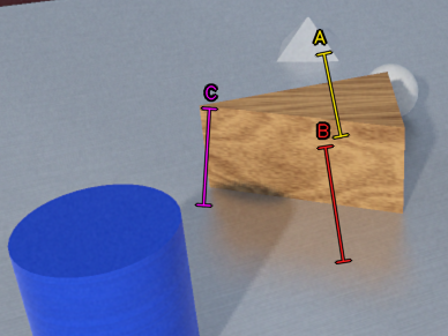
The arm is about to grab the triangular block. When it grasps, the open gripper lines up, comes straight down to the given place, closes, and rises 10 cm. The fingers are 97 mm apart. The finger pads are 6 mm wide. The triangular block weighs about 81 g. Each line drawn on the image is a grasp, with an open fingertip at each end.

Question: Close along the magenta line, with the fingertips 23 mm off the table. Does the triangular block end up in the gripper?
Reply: Yes
